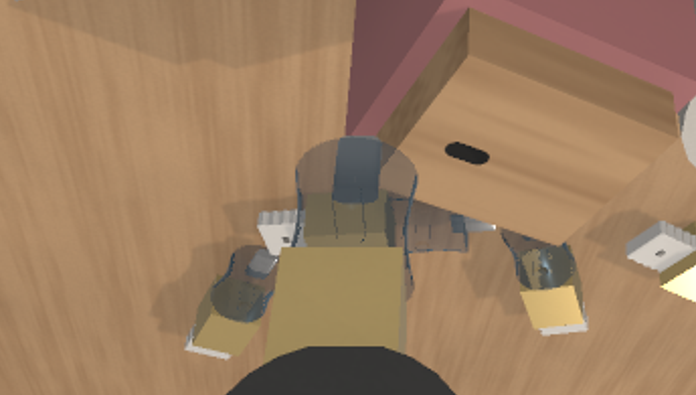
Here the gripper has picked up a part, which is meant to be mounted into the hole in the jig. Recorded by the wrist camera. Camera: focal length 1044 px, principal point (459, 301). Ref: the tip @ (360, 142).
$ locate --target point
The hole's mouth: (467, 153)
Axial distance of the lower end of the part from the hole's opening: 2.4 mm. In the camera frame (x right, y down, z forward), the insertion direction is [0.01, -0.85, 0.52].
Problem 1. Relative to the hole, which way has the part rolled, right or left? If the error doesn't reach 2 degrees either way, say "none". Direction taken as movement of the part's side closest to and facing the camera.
Left

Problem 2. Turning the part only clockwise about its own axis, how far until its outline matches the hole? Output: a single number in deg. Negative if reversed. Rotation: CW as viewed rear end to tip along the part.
28

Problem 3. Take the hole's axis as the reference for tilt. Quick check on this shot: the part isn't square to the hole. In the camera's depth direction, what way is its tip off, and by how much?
Away from the camera, 10°

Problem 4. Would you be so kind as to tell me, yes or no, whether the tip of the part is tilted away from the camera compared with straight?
Yes

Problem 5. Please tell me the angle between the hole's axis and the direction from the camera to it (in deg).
51

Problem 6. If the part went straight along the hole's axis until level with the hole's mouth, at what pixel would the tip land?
(361, 127)

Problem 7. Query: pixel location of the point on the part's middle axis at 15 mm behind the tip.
(351, 232)

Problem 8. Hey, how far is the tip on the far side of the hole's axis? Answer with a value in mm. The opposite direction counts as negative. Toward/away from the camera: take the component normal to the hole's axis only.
-4

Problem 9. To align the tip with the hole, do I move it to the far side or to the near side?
Far side

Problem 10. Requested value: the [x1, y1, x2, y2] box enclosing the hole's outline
[444, 142, 489, 164]
